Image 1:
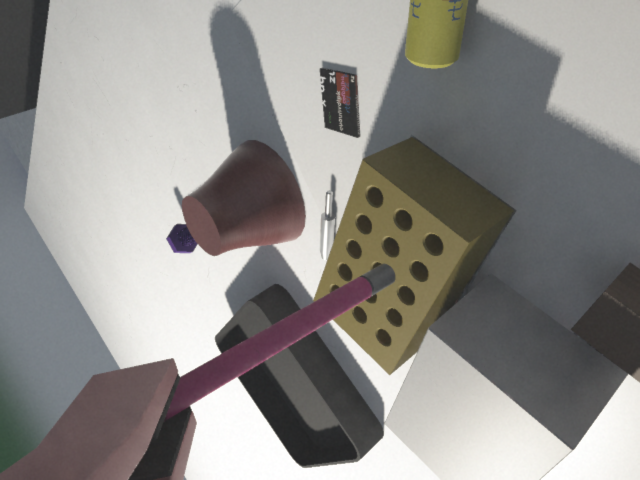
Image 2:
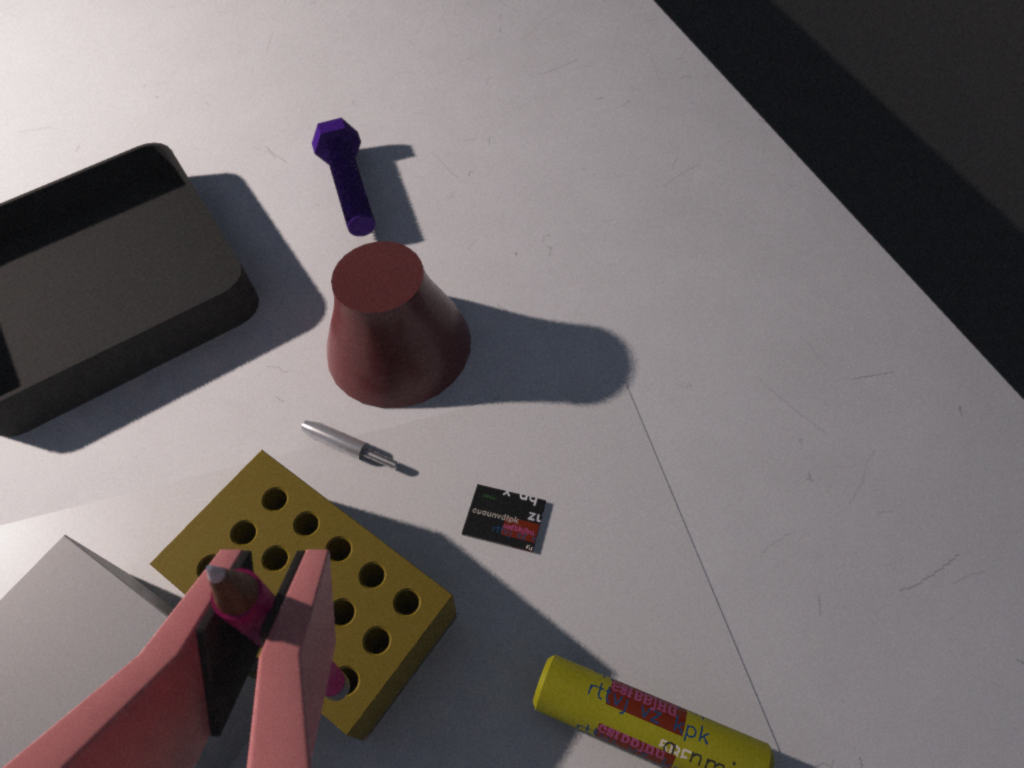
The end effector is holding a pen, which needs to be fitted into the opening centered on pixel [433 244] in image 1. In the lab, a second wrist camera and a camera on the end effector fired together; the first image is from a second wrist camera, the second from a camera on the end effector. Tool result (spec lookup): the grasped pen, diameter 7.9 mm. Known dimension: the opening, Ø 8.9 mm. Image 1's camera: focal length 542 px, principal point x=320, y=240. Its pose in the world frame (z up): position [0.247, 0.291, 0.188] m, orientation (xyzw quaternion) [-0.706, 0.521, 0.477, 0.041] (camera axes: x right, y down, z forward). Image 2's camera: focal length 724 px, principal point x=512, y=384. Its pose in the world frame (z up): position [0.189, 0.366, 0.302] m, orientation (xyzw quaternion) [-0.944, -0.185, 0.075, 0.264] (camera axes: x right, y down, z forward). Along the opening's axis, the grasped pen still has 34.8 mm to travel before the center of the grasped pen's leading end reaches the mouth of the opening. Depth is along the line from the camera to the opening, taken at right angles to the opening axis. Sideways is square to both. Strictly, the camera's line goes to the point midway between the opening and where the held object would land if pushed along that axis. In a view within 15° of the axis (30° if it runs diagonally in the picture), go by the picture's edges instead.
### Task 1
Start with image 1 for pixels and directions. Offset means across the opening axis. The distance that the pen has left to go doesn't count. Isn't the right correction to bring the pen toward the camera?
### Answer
No
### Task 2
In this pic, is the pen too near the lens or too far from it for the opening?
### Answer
Too near
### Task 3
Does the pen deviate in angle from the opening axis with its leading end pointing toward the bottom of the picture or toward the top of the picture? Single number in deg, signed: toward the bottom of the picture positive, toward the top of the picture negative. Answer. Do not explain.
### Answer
+3
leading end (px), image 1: x=388, y=272
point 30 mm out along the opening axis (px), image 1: x=387, y=275
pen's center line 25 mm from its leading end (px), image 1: x=340, y=301
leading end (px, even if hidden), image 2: x=337, y=687
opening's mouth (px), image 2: x=345, y=681
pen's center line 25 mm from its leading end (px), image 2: x=324, y=675
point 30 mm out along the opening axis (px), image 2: x=328, y=669
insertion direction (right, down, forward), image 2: [-0.03, 0.48, 0.88]
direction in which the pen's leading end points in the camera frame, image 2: [-0.08, 0.49, 0.87]
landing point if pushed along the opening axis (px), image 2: x=355, y=698
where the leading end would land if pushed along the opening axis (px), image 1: x=443, y=236
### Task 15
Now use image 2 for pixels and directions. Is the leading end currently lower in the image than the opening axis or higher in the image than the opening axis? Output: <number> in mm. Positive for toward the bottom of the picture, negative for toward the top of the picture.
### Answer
+6
